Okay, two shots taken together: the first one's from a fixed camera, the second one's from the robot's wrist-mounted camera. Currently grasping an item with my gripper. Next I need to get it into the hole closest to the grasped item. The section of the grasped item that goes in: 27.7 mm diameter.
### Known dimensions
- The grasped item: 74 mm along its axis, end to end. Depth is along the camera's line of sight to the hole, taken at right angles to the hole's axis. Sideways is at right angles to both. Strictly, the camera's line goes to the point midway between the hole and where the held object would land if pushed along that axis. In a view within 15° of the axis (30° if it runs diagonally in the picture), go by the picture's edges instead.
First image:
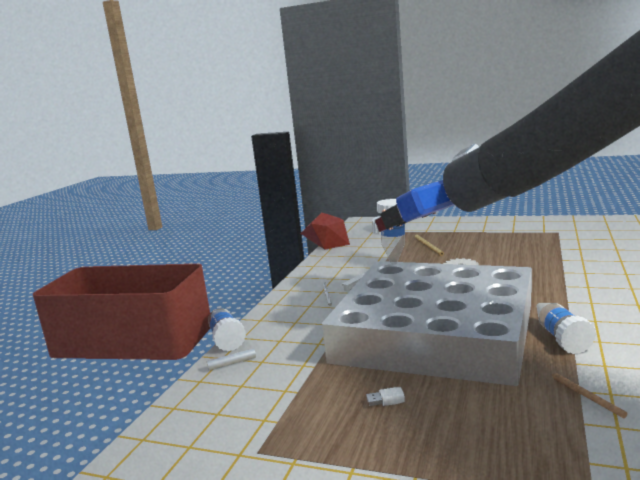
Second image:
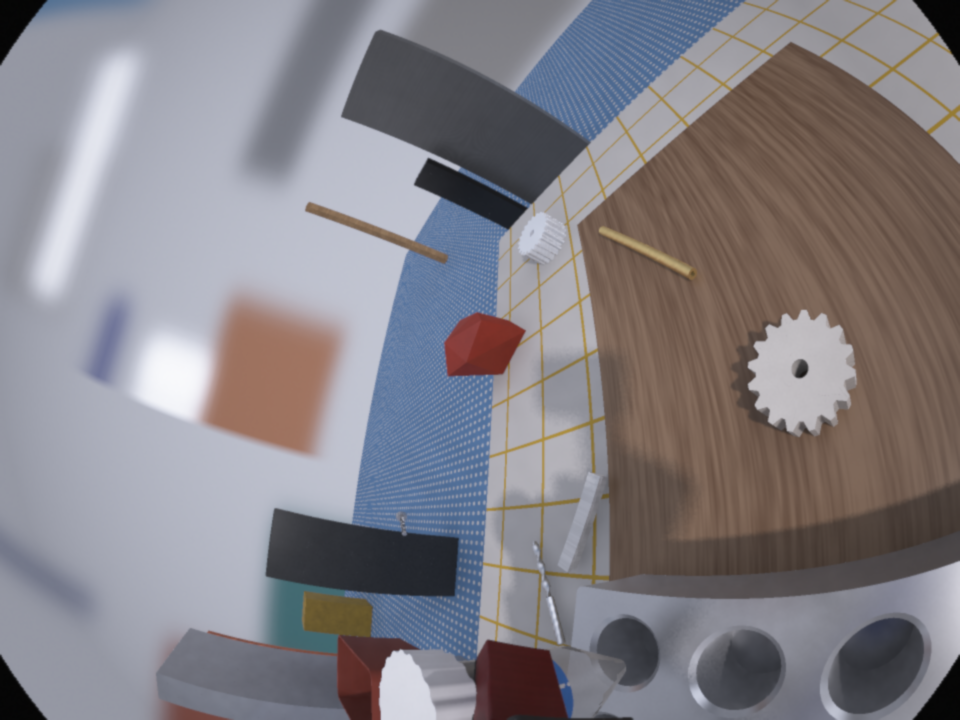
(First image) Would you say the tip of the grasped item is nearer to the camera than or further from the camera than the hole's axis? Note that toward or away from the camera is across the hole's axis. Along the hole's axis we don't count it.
Nearer
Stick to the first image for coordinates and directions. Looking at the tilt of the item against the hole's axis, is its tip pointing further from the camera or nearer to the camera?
Nearer
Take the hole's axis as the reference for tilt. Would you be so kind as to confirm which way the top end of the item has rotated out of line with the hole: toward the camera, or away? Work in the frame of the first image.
Away
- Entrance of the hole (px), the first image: (390, 269)
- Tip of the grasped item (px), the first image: (393, 263)
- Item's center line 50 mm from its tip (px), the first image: (392, 222)
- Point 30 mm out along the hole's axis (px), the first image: (389, 245)
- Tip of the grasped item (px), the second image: (617, 667)
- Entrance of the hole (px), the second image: (622, 654)
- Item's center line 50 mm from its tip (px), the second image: (495, 704)
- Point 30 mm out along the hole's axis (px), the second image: (561, 676)
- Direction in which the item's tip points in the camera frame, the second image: [0.84, 0.33, 0.43]
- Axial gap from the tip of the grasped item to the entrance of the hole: 8 mm
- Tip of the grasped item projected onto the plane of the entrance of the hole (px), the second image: (631, 661)
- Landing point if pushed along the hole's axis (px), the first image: (394, 269)
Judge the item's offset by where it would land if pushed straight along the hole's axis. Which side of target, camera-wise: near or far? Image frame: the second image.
Near.
